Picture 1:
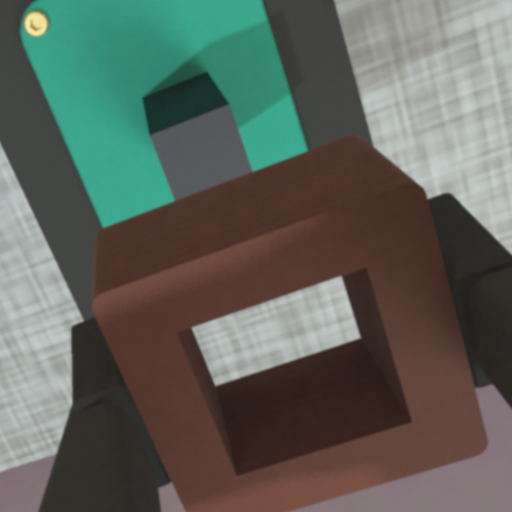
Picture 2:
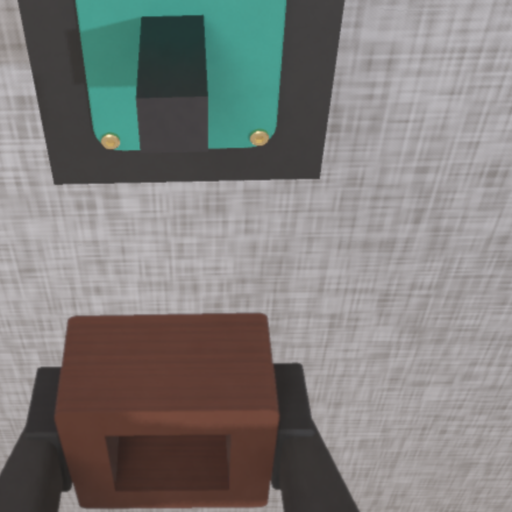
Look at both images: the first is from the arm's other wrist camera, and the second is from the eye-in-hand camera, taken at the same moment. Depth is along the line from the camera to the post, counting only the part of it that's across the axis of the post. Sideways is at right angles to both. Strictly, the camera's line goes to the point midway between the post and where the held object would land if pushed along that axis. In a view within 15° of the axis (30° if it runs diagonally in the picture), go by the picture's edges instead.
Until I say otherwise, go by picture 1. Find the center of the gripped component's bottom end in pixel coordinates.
(264, 300)
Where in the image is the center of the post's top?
(203, 158)
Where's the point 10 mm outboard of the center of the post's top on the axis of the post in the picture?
(208, 171)
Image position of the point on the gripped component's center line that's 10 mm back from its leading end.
(280, 338)
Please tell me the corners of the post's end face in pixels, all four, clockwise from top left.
(149, 135), (229, 104), (255, 180), (178, 209)
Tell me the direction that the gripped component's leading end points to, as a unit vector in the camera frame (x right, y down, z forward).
[0.02, -0.40, 0.92]
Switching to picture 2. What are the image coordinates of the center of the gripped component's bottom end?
(170, 369)
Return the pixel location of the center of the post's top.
(173, 125)
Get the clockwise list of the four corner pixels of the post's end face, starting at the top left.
(135, 98), (208, 96), (208, 151), (140, 153)
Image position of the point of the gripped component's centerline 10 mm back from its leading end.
(170, 417)
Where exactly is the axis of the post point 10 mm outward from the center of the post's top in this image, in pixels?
(173, 150)
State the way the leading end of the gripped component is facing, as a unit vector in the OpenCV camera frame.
[0.01, -0.68, 0.73]
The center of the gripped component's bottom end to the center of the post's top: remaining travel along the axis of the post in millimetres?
71.5 mm
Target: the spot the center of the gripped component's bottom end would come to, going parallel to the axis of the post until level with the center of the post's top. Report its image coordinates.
(172, 130)
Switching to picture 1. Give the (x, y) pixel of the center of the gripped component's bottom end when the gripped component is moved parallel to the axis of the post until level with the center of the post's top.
(202, 151)
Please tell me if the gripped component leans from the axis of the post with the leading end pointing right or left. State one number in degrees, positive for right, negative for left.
0
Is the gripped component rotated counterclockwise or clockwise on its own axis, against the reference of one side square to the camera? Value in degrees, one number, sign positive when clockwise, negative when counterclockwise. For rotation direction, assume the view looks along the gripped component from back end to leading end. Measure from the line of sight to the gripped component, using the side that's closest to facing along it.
+3
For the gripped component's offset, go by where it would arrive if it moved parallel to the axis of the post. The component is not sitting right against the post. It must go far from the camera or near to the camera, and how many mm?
Far from the camera, by 1.5 mm.
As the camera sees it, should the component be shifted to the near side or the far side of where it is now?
the far side
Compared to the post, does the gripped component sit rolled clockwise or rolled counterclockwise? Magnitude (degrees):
0°
